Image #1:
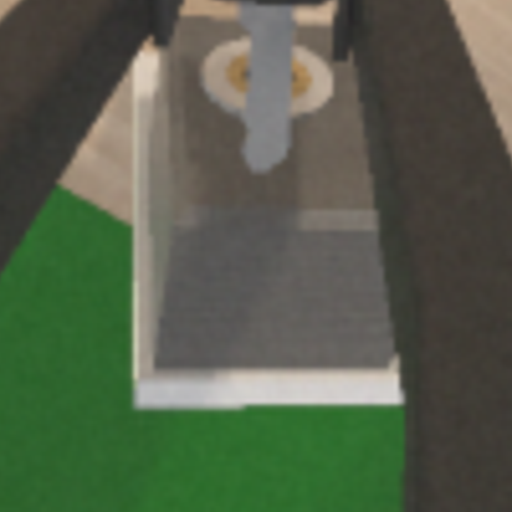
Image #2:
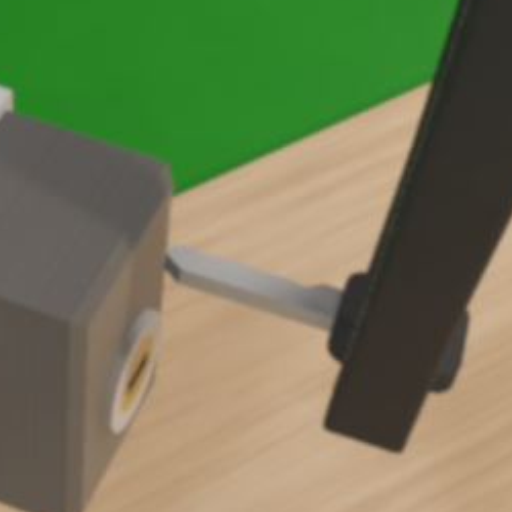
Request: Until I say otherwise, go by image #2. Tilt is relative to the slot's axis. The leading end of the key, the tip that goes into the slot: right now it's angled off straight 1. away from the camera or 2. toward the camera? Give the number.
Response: 2
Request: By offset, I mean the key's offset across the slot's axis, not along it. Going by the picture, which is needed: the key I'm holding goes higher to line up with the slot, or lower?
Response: lower
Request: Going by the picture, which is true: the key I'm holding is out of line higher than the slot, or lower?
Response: higher
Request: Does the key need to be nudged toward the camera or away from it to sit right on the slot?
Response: Away from it
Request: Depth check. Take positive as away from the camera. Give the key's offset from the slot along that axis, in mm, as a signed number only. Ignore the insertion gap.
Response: -16.5
